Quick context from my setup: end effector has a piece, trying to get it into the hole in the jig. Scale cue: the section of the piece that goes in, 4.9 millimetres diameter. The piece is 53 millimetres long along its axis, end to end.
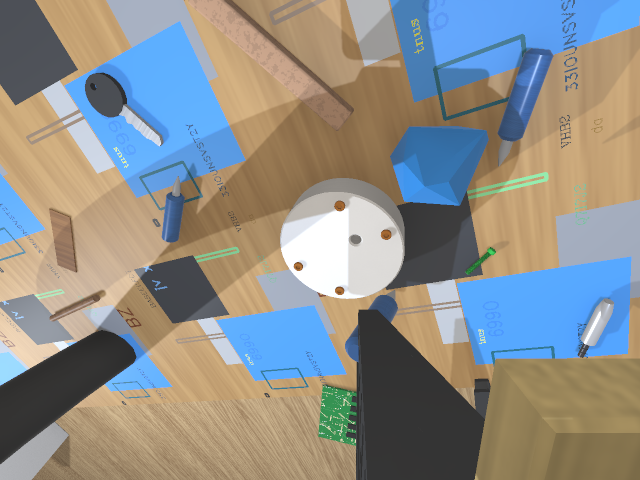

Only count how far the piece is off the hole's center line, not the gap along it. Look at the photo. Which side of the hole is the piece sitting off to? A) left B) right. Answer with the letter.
B
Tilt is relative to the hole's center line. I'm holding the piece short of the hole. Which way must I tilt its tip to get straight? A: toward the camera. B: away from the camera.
A
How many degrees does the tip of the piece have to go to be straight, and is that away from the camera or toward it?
9°, toward the camera
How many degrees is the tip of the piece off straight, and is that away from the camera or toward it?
9°, away from the camera
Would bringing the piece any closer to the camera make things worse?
No
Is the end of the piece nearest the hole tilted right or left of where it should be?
right
